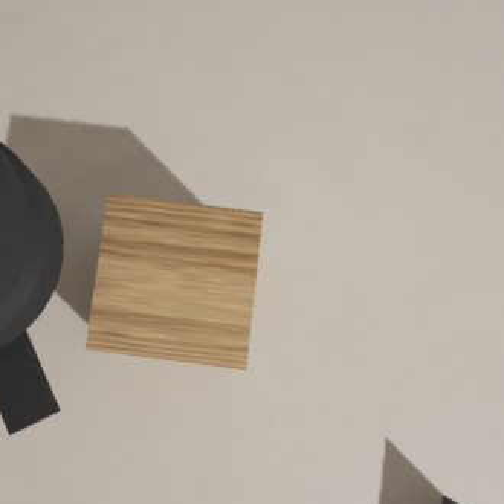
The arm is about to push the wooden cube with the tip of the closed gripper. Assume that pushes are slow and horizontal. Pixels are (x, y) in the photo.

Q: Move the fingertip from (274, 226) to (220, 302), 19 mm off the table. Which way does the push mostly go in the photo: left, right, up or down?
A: down

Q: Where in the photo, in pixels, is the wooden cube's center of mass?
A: (176, 288)

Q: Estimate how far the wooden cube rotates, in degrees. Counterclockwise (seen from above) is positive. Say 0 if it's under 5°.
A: -18
